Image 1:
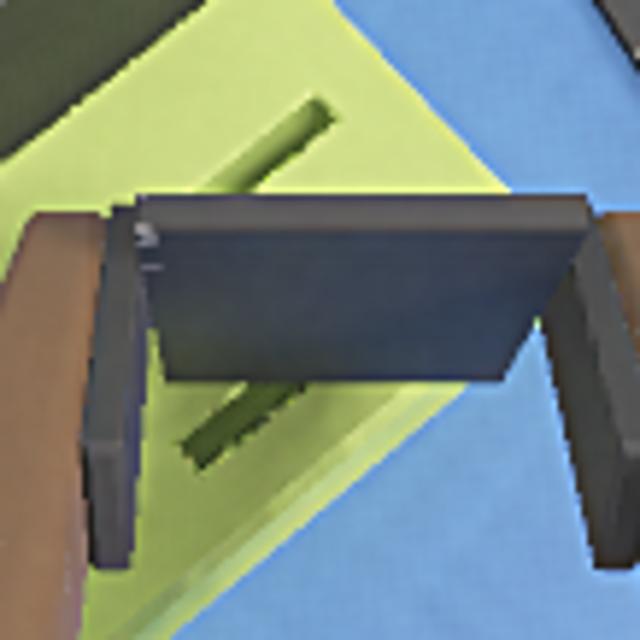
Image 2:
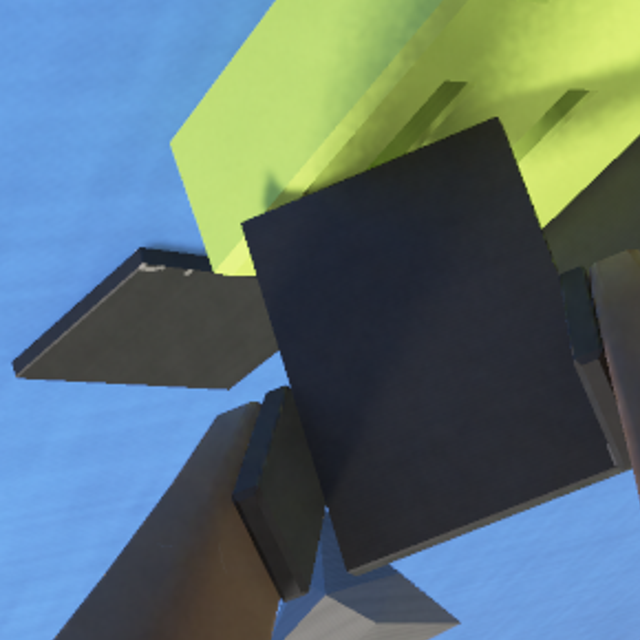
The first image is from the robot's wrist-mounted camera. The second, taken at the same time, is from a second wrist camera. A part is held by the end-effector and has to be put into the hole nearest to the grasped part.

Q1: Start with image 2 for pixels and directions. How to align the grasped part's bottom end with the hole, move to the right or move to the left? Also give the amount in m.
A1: 0.0011 m right
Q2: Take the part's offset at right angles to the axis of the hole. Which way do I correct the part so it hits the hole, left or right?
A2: right
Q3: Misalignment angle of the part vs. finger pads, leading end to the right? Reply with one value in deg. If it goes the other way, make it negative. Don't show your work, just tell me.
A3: 0.0
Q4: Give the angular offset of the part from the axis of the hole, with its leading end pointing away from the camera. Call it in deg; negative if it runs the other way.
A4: -2.7
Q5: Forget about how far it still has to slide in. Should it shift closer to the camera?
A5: No
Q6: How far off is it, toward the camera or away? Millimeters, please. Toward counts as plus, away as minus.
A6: +1.8 mm
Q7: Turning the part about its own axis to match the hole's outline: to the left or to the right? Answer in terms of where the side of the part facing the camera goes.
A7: left
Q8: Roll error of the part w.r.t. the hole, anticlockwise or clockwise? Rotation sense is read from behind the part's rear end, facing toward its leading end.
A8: clockwise
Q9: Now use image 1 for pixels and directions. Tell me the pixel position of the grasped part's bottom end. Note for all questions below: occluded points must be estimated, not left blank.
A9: (333, 370)
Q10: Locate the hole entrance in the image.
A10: (321, 347)
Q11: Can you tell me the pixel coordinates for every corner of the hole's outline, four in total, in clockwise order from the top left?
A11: (178, 442), (437, 227), (461, 254), (202, 470)
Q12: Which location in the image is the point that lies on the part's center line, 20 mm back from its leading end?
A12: (348, 282)
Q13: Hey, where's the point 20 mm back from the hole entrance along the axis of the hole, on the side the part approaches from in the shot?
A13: (317, 269)
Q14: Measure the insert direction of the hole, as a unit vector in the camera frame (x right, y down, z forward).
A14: [0.05, 0.23, 0.97]
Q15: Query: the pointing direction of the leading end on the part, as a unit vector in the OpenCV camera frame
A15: [0.00, 0.27, 0.96]
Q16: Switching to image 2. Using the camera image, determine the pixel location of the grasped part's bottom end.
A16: (370, 172)
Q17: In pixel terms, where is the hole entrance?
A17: (382, 169)
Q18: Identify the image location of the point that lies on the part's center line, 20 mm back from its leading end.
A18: (443, 383)
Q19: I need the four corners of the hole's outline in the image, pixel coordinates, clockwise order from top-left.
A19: (445, 84), (470, 85), (326, 245), (302, 245)
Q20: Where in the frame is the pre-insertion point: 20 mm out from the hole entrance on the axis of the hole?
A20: (463, 369)
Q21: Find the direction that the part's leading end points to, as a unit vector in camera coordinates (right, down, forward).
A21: [-0.31, -0.87, 0.38]
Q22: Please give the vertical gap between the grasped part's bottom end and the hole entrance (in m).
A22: 0.0008
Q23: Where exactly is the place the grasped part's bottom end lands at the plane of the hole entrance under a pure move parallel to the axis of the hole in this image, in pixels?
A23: (367, 165)
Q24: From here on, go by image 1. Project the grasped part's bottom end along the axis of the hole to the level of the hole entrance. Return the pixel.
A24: (333, 372)
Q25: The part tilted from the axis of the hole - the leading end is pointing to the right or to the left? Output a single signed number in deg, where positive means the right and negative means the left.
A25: -3.0
